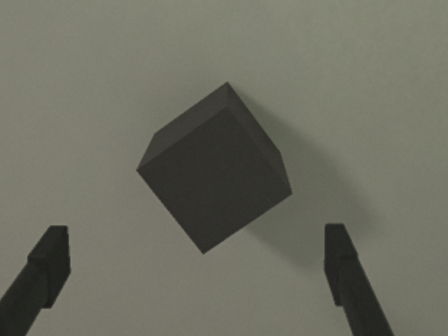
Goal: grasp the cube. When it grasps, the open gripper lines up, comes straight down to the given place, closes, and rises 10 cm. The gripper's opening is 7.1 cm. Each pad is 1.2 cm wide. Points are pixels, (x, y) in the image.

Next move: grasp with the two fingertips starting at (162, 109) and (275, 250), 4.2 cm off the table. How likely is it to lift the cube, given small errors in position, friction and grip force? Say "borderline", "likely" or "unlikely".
borderline
